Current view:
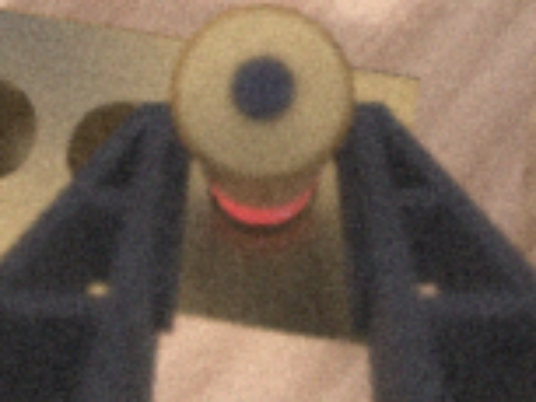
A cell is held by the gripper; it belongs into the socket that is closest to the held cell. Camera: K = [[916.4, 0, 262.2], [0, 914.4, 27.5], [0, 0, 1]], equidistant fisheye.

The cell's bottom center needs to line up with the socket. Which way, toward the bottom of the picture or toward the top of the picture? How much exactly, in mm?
0.6 mm down
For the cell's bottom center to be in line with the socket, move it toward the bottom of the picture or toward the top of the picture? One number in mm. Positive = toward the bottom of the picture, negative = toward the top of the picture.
0.6
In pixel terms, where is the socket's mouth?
(262,181)
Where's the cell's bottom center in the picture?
(262,174)
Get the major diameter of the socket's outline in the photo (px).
112
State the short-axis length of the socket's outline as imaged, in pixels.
109
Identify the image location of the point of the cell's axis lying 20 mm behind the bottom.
(262,148)
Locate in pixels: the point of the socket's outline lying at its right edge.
(318,181)
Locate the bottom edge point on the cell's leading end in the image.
(262,222)
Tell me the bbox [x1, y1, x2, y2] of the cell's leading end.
[214, 126, 311, 222]
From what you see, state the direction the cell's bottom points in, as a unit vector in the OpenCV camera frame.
[0.00, 0.26, 0.96]
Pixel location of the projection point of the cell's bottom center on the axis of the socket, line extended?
(262,179)
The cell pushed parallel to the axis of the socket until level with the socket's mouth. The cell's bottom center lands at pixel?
(262,175)
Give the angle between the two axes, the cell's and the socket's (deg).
0
